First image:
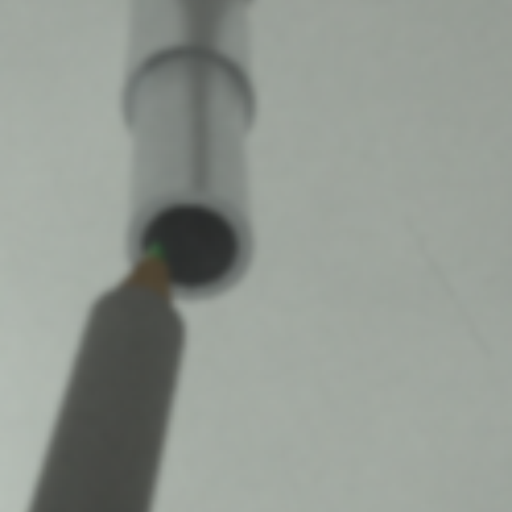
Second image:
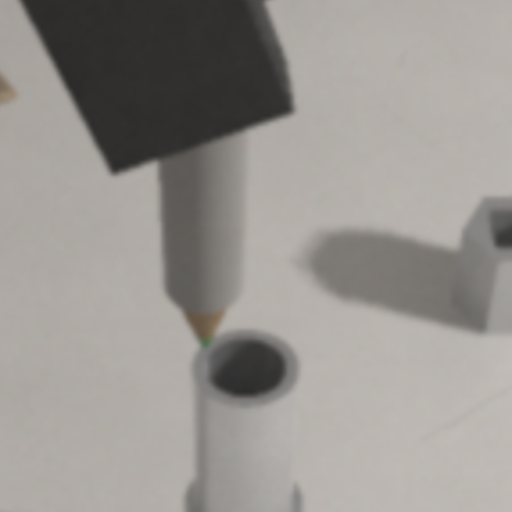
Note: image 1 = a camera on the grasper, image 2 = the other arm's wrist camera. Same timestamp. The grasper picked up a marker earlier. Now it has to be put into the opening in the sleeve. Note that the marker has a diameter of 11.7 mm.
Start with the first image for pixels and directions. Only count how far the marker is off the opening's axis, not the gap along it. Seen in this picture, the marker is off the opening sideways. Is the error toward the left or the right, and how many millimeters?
Toward the left, 4.2 mm
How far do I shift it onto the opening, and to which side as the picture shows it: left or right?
4.2 mm to the right
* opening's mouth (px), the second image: (245, 367)
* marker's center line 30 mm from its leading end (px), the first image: (112, 425)
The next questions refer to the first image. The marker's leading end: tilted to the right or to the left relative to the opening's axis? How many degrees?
right, 8 degrees
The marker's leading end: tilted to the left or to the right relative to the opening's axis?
right
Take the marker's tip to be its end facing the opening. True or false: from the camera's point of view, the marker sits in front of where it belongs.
True
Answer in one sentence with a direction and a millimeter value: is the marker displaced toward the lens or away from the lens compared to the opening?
It is displaced 6.7 mm toward the lens.
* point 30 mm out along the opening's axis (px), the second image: (247, 222)
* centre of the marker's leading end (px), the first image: (157, 248)
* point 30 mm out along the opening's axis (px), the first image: (190, 414)
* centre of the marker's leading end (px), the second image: (204, 345)
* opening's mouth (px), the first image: (189, 246)
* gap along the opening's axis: 9.8 mm
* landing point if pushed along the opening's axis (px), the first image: (158, 201)
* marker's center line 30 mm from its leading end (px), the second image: (203, 211)
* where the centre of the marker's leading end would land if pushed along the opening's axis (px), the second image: (205, 389)
